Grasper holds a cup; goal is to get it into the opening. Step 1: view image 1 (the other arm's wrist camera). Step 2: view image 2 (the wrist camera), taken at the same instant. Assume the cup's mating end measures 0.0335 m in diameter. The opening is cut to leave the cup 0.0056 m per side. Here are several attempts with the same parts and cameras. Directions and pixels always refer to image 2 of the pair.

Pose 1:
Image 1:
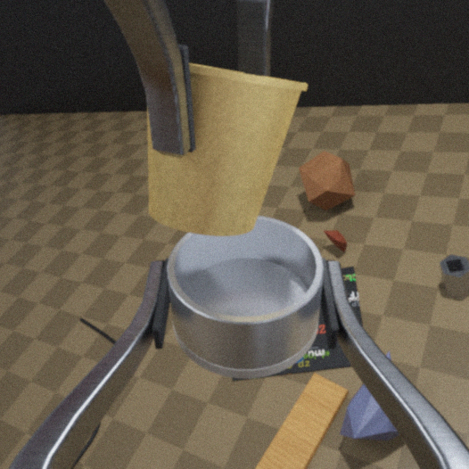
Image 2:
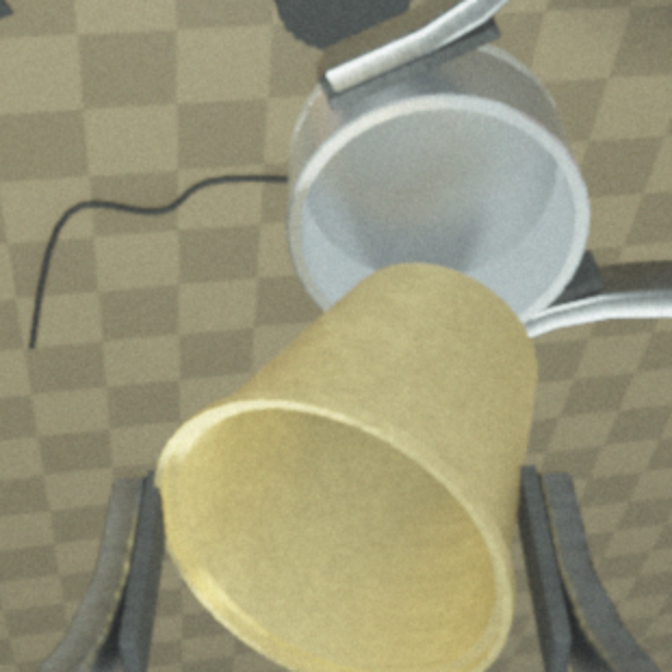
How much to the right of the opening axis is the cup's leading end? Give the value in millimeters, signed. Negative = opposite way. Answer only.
-3.2
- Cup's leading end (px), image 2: (434, 353)
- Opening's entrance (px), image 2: (437, 231)
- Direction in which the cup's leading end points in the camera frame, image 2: [0.39, -0.47, 0.79]
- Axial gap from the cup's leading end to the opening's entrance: 12.1 mm

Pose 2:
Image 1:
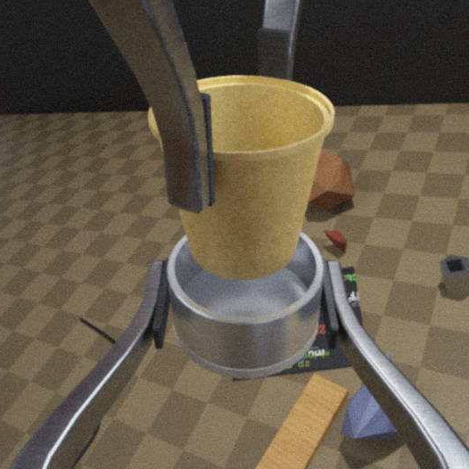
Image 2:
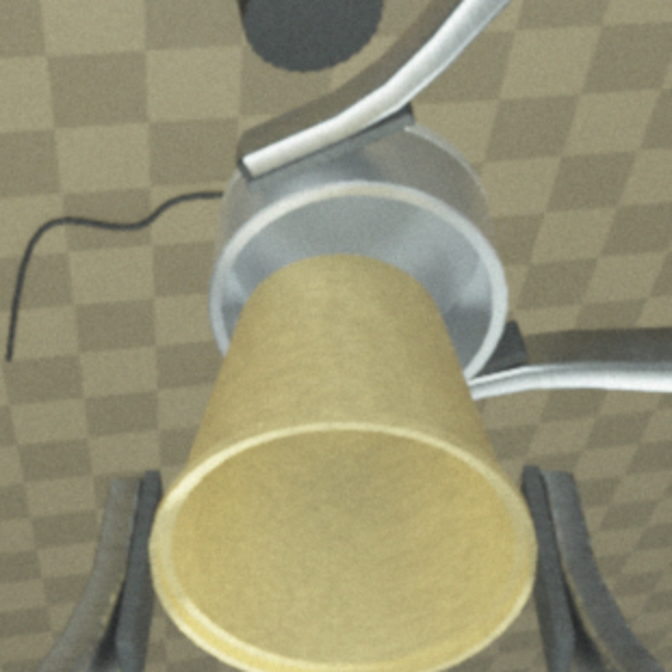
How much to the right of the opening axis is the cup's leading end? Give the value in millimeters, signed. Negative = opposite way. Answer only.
-2.9
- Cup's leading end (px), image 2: (340, 338)
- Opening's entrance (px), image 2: (357, 310)
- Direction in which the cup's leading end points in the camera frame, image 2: [0.01, -0.53, 0.85]
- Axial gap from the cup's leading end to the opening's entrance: 4.8 mm

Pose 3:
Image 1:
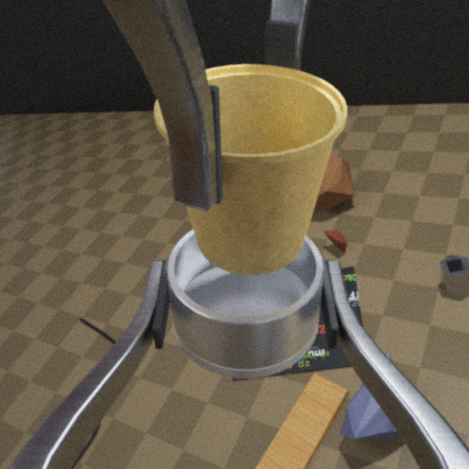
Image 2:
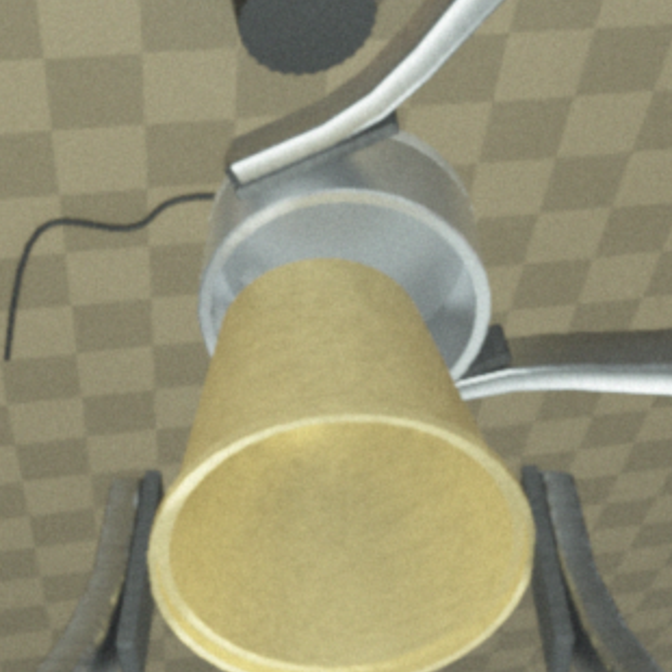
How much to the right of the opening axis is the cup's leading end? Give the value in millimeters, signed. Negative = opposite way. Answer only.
-3.7
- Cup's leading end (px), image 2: (321, 344)
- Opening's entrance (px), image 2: (343, 314)
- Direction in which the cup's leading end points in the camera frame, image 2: [-0.06, -0.50, 0.86]
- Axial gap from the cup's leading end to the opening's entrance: 7.9 mm

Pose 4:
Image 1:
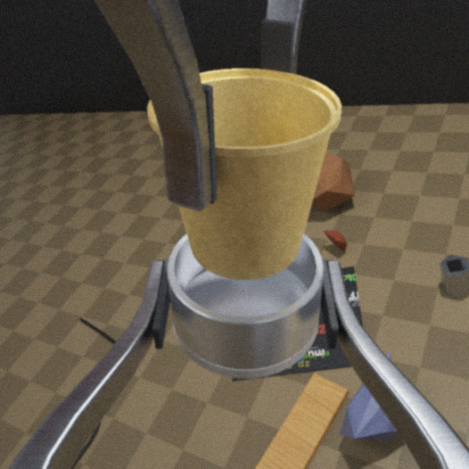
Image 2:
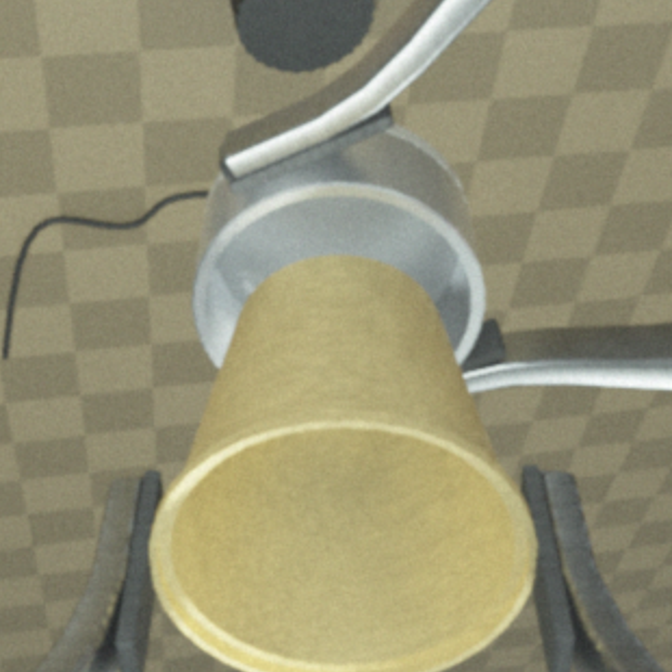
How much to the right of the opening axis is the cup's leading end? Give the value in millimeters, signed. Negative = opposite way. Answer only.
0.0
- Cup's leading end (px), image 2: (338, 339)
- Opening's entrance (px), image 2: (338, 308)
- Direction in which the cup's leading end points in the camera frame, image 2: [0.01, -0.53, 0.85]
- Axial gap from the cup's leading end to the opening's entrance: 8.3 mm

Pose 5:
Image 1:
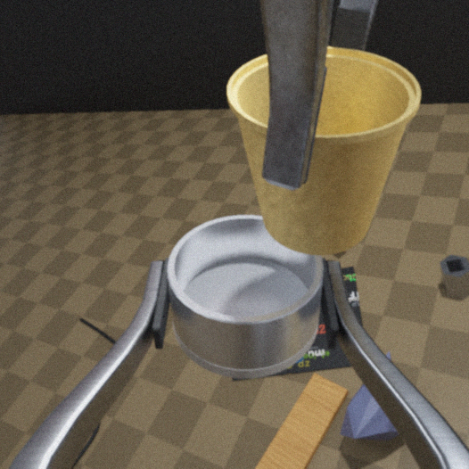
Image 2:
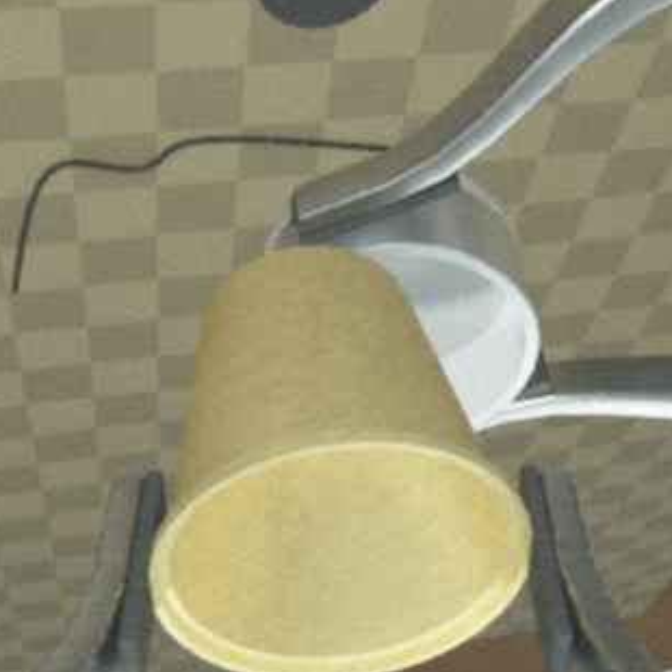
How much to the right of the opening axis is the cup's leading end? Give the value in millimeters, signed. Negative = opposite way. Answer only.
-15.3
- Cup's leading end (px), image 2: (307, 326)
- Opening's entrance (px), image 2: (399, 352)
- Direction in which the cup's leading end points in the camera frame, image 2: [-0.11, -0.60, 0.79]
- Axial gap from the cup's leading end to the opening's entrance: 11.8 mm

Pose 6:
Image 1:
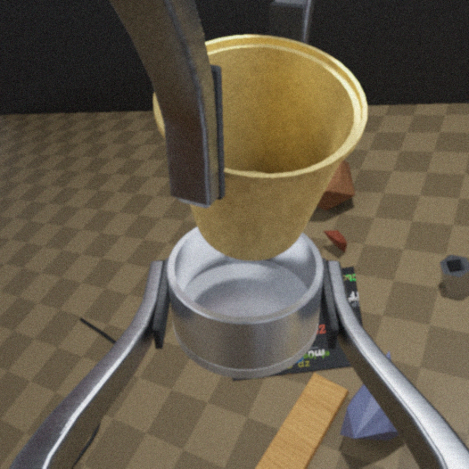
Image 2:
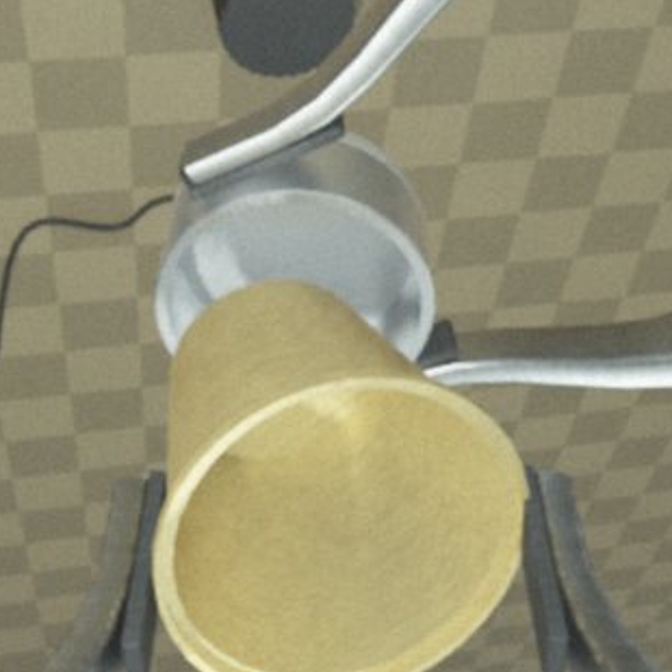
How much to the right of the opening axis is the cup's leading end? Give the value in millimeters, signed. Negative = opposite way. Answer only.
-3.4
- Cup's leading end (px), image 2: (271, 372)
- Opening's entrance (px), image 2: (294, 310)
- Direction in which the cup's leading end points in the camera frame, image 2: [-0.25, -0.36, 0.90]
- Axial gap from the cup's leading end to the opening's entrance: 16.9 mm
